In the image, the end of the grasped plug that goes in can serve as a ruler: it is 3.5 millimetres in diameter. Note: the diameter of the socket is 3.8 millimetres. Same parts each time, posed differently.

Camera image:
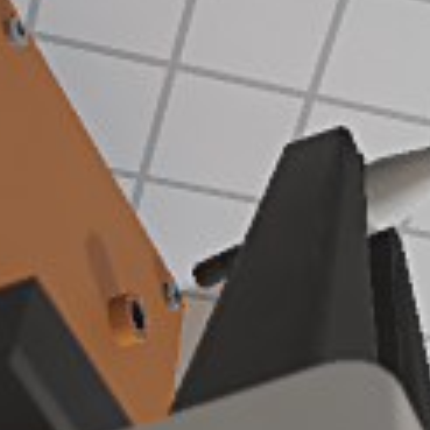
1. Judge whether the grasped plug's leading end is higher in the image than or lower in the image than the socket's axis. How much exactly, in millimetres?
2.1 mm higher
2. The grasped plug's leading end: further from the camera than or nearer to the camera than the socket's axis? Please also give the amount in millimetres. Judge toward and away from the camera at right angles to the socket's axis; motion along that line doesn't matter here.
0.3 mm nearer
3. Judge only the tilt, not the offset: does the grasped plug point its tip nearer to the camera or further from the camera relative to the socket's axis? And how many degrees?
4° further
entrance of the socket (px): (137, 315)

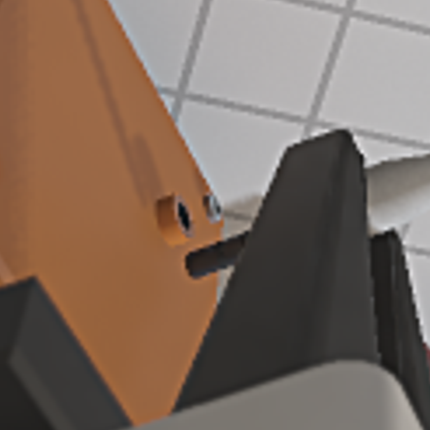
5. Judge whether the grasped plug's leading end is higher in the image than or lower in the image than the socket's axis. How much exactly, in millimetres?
6.3 mm lower
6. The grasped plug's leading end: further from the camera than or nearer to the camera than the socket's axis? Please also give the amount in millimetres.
4.6 mm nearer
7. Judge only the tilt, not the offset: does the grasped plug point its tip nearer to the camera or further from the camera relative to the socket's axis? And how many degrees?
2° nearer
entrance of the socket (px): (183, 216)

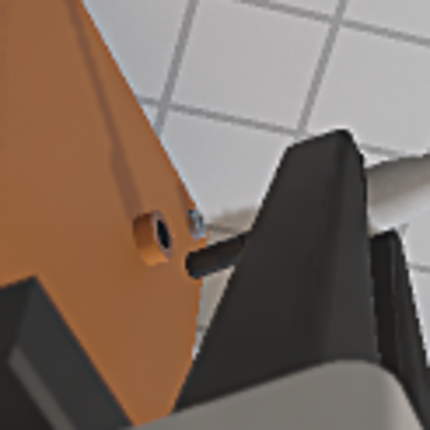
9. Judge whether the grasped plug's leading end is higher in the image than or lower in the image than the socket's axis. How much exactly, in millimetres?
5.0 mm lower
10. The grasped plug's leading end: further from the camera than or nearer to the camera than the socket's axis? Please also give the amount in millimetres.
1.9 mm further
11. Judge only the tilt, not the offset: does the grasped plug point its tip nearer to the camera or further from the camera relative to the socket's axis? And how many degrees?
2° nearer
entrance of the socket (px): (162, 234)

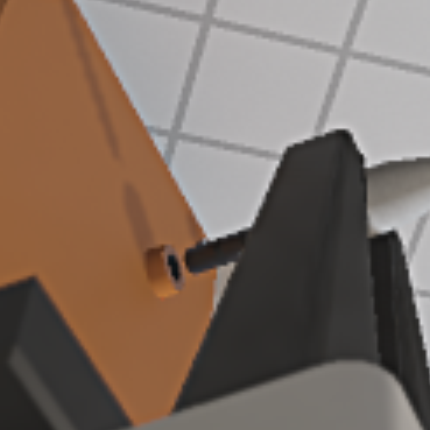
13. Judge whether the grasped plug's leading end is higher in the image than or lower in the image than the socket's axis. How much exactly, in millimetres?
0.0 mm
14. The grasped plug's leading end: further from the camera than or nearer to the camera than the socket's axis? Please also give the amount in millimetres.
0.0 mm
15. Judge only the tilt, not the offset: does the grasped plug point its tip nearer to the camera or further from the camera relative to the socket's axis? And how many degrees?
0°
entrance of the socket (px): (174, 267)

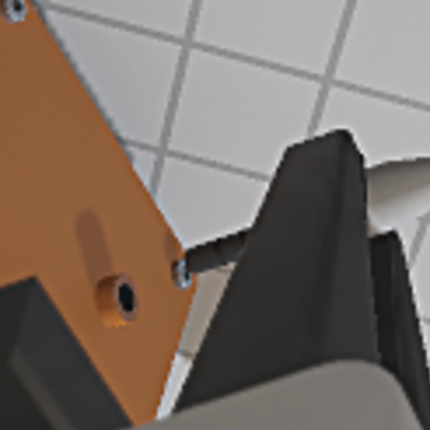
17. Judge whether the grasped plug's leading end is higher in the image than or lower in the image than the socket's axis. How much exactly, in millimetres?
2.3 mm higher
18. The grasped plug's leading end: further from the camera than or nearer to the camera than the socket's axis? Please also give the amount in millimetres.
1.5 mm further
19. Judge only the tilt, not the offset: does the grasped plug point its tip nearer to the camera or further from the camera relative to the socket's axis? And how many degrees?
8° nearer
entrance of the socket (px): (126, 297)

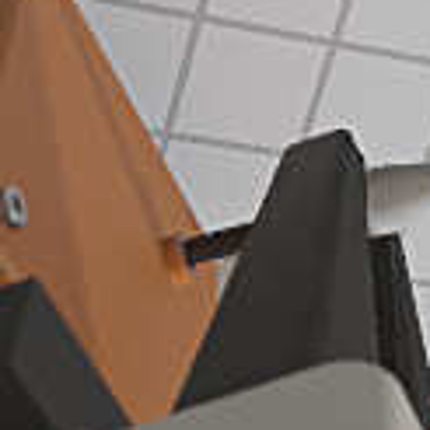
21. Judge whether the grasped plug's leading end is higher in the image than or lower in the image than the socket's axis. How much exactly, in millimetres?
0.3 mm higher
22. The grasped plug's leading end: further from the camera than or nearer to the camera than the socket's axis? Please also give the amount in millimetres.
1.0 mm nearer
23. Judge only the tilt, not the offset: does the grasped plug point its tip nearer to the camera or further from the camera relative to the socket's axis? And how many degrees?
9° further
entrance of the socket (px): (187, 255)

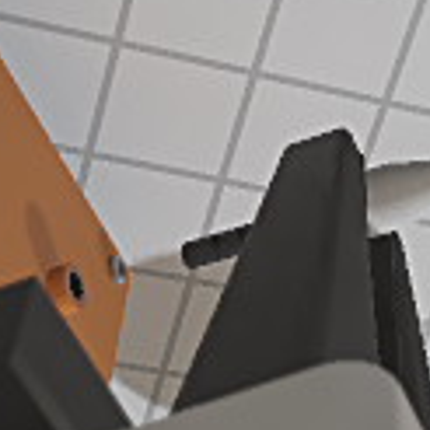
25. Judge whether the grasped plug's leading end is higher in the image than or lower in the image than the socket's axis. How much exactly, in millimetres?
0.9 mm lower
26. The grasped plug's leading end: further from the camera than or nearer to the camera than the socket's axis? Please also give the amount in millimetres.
4.0 mm nearer
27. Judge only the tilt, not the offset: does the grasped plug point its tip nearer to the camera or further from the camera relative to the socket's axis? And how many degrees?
2° nearer
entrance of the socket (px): (75, 285)

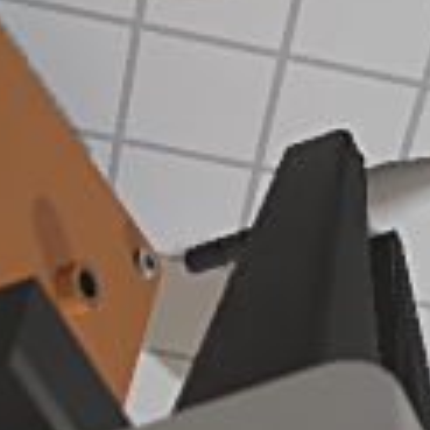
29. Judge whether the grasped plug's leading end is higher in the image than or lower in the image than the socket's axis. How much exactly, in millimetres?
1.4 mm lower
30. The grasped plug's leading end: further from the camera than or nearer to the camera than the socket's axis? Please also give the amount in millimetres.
6.9 mm further
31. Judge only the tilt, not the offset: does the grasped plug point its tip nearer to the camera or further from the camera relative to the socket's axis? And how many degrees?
7° nearer
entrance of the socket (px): (87, 284)
